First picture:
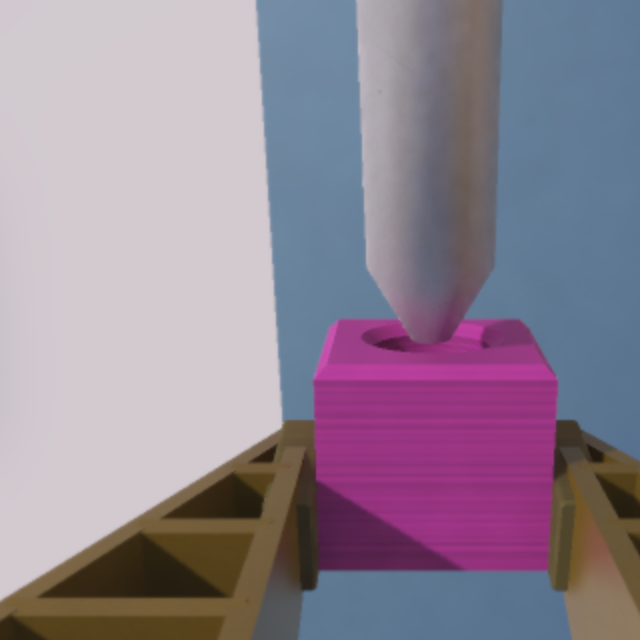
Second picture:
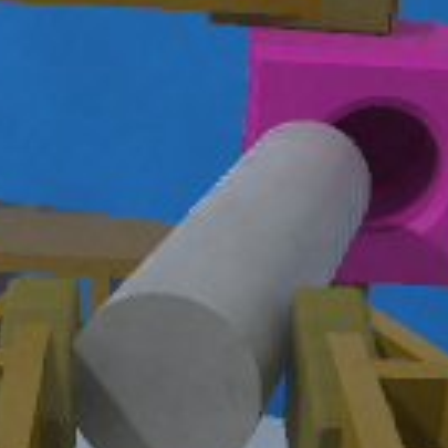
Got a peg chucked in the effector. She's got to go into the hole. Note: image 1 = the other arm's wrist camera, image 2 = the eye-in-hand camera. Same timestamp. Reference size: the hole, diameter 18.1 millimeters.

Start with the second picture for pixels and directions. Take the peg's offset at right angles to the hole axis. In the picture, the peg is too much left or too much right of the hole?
Too much left
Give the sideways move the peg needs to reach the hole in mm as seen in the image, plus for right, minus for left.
+8.6 mm
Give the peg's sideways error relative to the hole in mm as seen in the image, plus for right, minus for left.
-8.6 mm
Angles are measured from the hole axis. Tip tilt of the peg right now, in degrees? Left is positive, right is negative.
-10°
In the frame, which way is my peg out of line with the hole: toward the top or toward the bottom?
top
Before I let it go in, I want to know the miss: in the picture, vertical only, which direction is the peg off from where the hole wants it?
Up
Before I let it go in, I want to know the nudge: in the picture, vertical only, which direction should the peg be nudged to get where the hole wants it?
Down
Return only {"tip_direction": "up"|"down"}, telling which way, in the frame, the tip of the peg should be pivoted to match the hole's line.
{"tip_direction": "up"}
